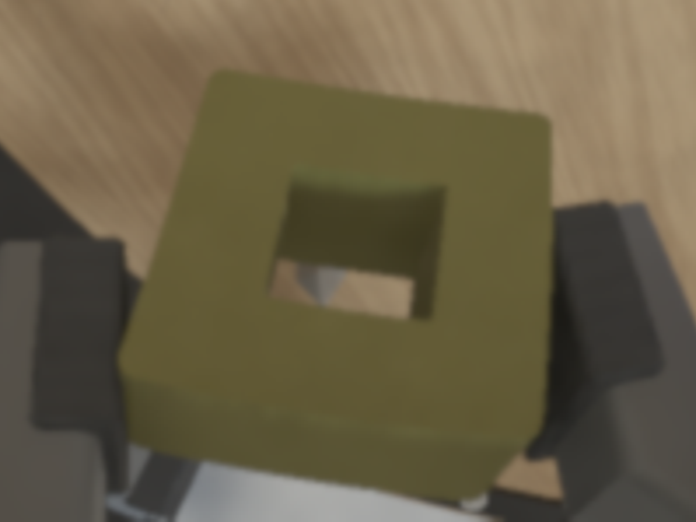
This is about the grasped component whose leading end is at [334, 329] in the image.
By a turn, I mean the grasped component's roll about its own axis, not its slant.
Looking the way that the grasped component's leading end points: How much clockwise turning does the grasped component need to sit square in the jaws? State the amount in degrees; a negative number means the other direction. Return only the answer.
-15

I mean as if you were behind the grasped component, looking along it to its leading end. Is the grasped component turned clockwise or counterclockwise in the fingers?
clockwise

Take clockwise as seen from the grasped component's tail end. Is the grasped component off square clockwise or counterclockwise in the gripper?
clockwise
